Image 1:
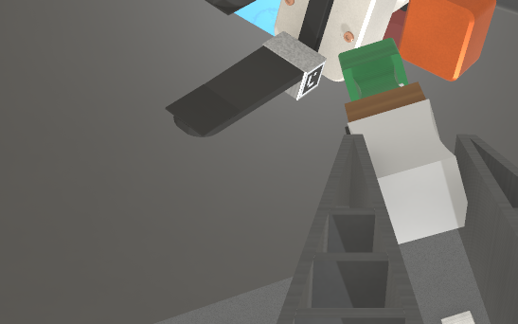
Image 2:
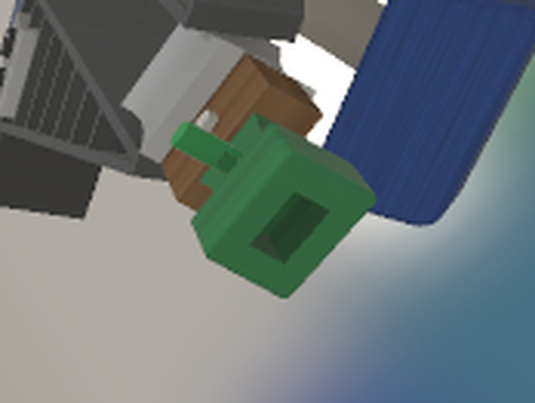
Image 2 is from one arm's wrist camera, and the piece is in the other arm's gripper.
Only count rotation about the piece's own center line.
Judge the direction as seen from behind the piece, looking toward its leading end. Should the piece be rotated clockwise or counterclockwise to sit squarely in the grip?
Clockwise
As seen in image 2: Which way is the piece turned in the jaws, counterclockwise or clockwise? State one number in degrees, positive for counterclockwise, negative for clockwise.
-19
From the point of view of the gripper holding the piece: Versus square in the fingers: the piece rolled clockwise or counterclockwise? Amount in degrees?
Counterclockwise, 19°
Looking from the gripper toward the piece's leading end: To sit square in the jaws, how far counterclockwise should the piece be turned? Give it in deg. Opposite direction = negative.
-19
